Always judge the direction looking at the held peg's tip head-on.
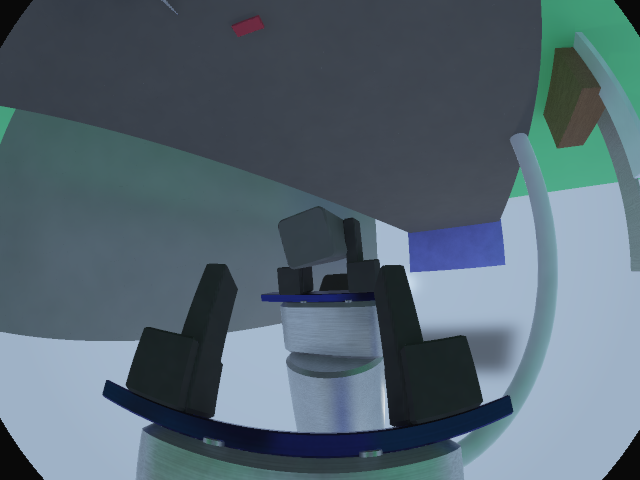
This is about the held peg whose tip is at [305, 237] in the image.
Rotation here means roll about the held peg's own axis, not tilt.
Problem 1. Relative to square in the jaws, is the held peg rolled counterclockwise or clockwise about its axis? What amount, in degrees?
counterclockwise, 11 deg
